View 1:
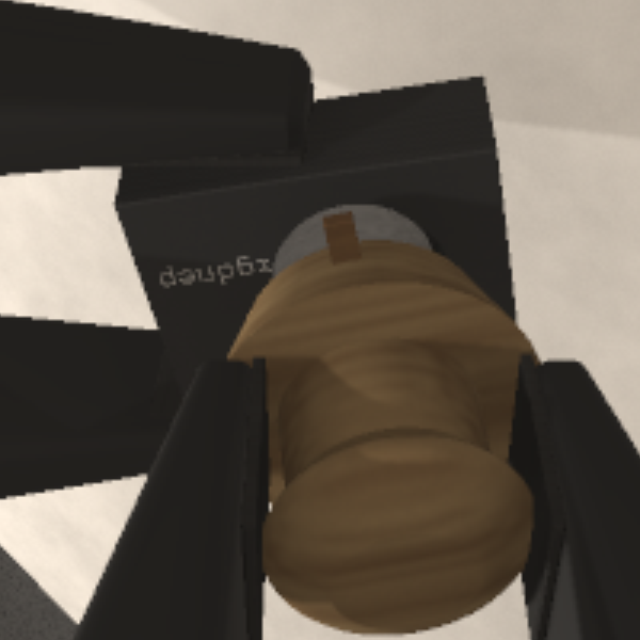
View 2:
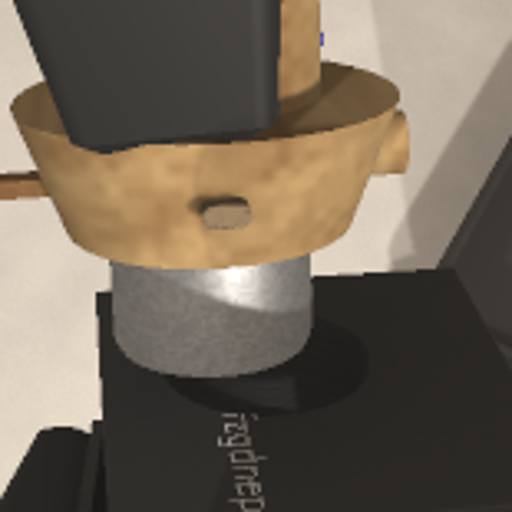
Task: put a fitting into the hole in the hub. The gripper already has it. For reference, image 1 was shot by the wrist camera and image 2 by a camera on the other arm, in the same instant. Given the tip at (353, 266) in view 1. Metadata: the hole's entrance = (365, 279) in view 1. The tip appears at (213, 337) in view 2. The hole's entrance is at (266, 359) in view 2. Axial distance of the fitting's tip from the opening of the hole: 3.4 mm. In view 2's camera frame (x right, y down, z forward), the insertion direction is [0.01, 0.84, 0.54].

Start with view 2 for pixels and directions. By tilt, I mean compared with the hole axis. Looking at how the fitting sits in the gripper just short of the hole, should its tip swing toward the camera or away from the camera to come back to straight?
Its tip should swing 5° away from the camera.
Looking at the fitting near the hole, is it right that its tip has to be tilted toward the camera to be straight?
No
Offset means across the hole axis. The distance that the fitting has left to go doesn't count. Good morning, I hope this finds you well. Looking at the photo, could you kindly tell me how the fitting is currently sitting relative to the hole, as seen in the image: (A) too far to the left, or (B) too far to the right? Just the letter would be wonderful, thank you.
A
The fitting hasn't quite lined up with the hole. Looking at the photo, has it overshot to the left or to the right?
It has overshot to the left.
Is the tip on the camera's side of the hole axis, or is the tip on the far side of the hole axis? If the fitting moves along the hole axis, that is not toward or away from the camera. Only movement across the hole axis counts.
Camera's side
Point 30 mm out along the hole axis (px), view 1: (371, 464)
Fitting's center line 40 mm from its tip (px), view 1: (398, 529)
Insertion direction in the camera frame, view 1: [0.01, -0.67, 0.74]
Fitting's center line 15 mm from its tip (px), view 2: (208, 190)
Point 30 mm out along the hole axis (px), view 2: (263, 70)
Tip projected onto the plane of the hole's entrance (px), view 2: (214, 367)
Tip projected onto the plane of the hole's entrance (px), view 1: (352, 247)
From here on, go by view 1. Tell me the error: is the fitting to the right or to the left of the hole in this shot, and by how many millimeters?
To the left, 1.4 millimeters
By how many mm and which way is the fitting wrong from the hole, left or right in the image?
1.4 mm left
